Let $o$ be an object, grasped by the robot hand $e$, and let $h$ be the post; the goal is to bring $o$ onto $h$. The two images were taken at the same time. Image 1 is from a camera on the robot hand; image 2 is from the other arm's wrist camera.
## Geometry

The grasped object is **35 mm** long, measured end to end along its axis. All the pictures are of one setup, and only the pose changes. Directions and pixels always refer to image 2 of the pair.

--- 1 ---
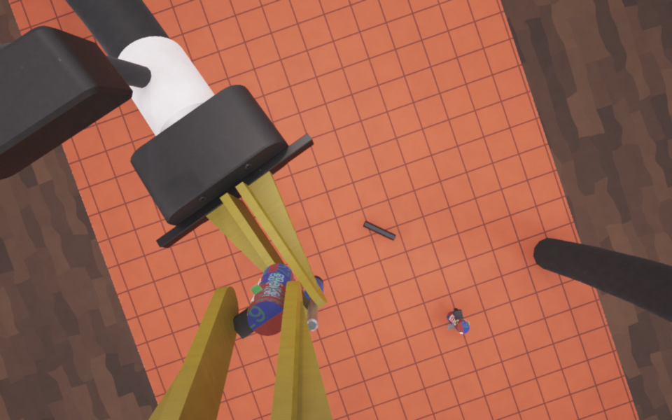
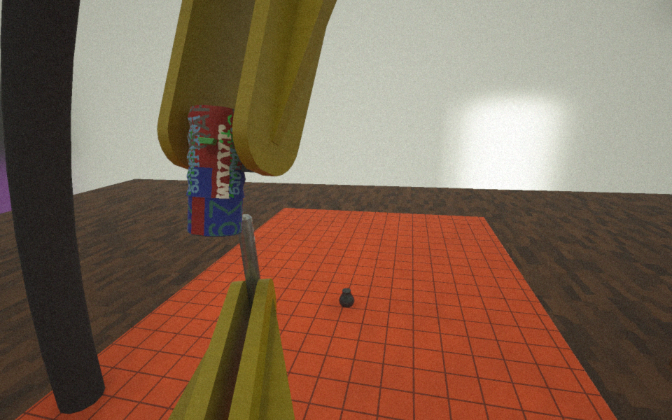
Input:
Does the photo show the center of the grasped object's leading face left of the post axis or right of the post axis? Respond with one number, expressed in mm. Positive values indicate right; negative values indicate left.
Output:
-10
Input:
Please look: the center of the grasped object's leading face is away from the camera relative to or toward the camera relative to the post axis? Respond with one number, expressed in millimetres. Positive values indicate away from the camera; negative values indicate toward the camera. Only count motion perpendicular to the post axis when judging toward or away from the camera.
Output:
-28
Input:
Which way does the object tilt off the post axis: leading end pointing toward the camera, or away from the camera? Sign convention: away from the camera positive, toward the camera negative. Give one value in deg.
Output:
-9
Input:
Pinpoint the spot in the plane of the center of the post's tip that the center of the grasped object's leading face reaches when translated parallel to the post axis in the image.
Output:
(217, 246)
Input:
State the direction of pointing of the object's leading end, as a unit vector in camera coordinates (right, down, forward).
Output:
[-0.06, 0.99, 0.09]

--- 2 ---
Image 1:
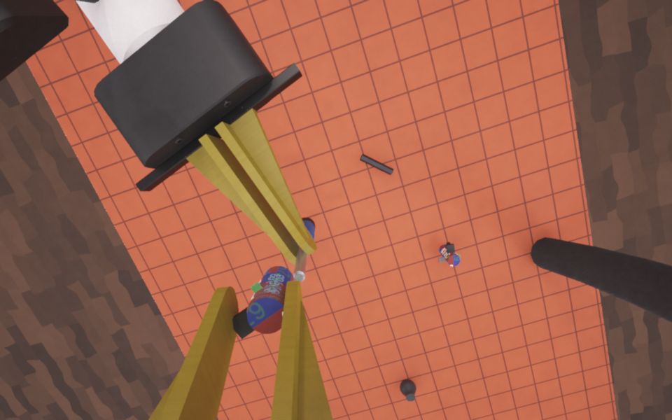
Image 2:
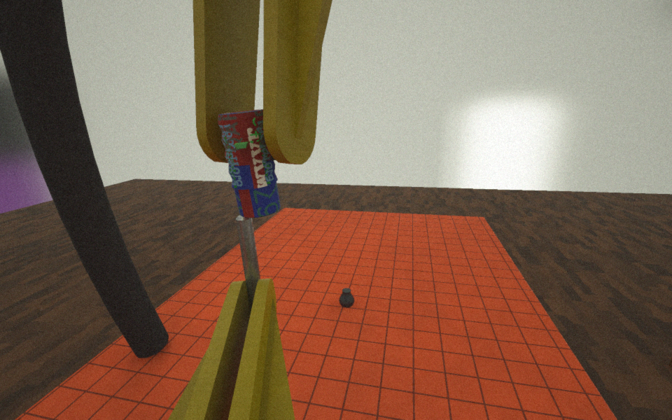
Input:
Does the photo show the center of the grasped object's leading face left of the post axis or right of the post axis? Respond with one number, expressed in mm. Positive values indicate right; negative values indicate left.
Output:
6
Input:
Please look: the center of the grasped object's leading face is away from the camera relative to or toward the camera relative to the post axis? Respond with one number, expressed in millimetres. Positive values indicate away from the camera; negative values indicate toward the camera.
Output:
-7
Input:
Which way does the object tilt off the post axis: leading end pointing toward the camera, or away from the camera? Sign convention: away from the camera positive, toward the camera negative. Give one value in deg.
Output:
3
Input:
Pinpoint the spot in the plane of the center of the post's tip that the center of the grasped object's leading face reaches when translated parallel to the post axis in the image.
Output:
(261, 218)
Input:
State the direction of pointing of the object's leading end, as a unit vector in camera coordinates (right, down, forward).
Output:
[0.10, 0.93, 0.35]

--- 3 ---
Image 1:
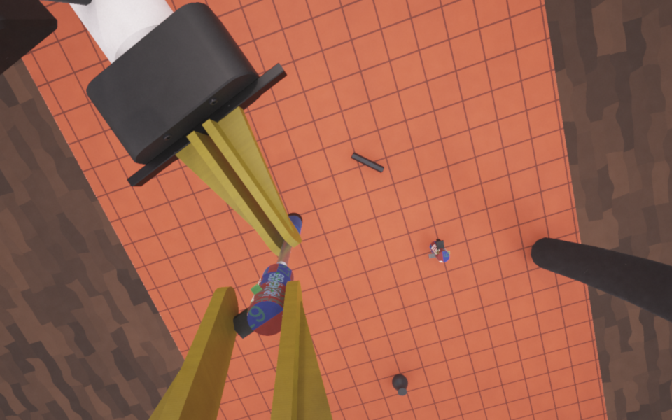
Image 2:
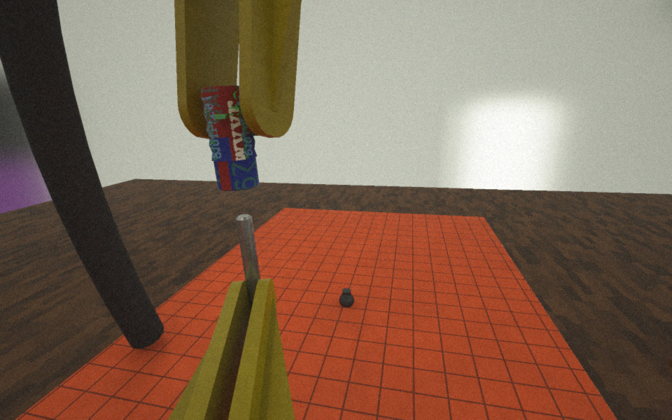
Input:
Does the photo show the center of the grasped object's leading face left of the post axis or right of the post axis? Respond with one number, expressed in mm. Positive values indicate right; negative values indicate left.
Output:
0
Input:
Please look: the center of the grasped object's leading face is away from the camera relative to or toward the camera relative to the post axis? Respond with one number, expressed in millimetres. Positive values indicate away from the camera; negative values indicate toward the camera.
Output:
0
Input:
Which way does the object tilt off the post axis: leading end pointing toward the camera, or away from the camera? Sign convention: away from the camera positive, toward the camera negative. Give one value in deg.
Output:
0
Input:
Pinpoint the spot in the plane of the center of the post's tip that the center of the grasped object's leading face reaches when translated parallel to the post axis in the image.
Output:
(243, 215)
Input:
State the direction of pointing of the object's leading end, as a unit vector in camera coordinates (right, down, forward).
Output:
[0.06, 0.96, 0.28]

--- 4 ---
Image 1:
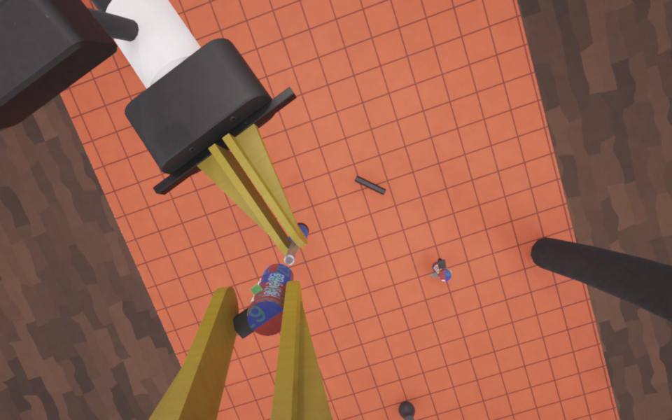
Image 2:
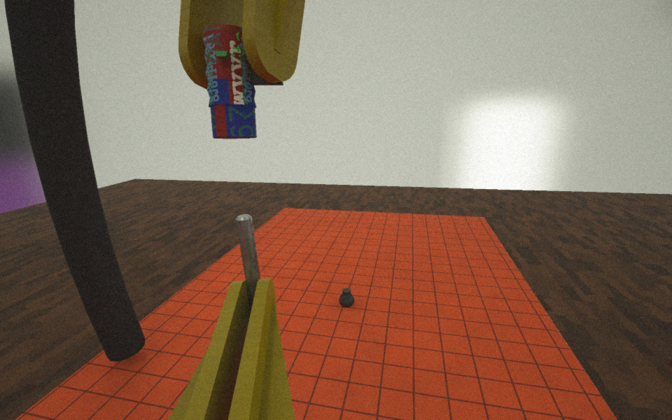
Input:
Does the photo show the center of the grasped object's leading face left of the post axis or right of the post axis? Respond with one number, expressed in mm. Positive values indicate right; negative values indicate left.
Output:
1
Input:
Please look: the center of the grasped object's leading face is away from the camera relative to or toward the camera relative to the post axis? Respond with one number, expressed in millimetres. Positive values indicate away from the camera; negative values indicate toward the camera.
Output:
-1
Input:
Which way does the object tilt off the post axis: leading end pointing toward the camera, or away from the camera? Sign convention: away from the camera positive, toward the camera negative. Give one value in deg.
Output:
-5
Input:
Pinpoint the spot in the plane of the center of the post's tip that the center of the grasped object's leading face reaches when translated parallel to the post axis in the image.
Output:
(246, 216)
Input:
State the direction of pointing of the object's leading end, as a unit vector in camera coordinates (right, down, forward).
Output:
[0.02, 0.98, 0.18]
